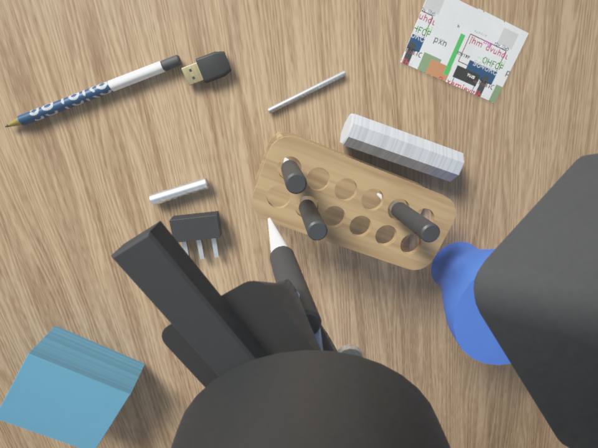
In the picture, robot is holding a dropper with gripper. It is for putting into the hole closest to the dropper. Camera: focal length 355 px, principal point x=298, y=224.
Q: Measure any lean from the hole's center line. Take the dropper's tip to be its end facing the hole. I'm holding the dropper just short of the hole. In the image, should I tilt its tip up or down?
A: Down
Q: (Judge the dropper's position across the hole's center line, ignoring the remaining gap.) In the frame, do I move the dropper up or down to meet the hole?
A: up
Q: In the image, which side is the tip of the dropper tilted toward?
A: Left
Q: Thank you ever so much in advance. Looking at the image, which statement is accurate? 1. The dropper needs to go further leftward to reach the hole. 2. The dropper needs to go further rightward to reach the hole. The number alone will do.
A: 2
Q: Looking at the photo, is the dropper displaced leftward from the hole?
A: Yes
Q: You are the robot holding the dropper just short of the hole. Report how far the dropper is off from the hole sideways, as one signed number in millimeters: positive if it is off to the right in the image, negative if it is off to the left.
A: -7 mm
